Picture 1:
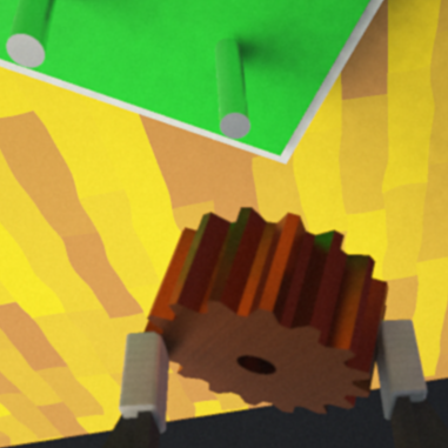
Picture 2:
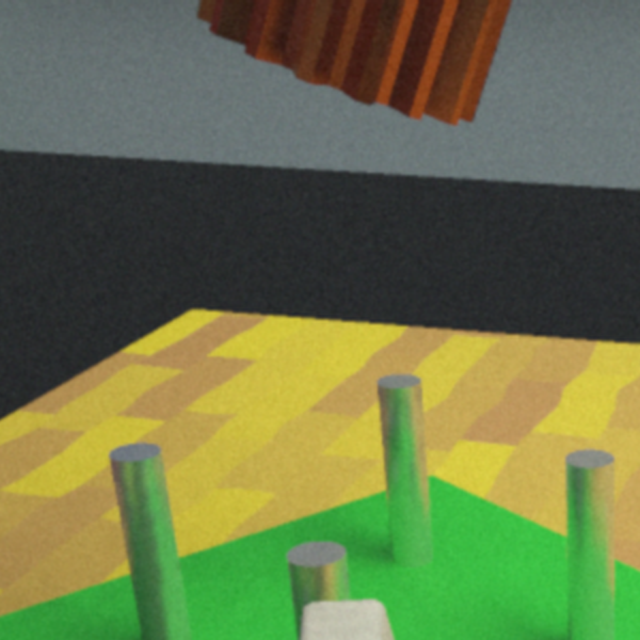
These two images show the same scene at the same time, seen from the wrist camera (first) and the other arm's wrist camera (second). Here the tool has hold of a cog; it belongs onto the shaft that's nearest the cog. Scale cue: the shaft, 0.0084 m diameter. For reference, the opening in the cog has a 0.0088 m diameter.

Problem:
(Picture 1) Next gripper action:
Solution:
Tilt the cog's back end 20° right and 7° to the near side, pivoting on its leading end. Shift the cog 0.7 cm left and 0.1 cm to the near side. Then slide it straight on.
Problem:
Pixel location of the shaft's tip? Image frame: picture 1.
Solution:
(235, 126)
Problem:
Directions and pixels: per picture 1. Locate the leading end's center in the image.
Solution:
(281, 280)
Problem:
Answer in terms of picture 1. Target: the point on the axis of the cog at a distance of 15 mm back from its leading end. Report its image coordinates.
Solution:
(264, 337)
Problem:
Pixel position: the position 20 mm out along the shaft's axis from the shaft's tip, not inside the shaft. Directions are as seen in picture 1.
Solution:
(239, 173)
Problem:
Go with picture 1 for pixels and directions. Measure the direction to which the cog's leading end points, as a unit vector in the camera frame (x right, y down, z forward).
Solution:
[0.22, -0.86, 0.45]
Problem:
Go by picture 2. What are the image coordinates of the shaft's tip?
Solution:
(399, 381)
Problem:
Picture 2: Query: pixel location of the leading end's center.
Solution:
(340, 66)
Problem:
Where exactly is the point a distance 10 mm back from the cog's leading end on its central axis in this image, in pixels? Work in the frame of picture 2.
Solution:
(356, 9)
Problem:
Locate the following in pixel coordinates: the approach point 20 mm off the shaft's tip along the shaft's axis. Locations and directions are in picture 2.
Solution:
(391, 278)
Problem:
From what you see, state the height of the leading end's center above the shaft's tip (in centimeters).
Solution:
5.7 cm
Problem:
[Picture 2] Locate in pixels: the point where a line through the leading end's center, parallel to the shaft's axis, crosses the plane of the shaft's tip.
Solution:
(366, 375)
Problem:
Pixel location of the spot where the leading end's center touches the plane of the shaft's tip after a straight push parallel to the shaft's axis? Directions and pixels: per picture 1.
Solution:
(261, 125)
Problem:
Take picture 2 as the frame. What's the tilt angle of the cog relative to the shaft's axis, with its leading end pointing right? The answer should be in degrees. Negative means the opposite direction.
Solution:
-21
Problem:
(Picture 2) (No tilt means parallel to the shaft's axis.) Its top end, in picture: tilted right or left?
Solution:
right
